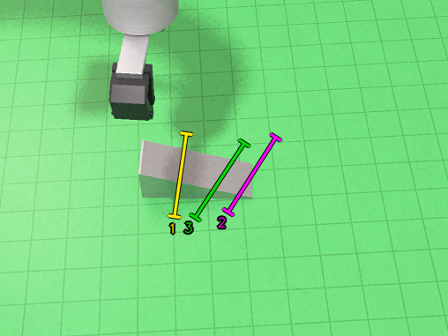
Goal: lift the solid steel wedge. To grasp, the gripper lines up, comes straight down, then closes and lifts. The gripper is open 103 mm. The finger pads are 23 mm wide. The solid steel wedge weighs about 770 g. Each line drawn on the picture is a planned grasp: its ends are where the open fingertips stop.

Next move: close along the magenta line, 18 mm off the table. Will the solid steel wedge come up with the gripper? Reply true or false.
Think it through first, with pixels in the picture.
Open fingertips: (228, 212) and (275, 137)
Way in: clear.
Between the pads: nothing. They close 8 mm short of it.
Answer: false
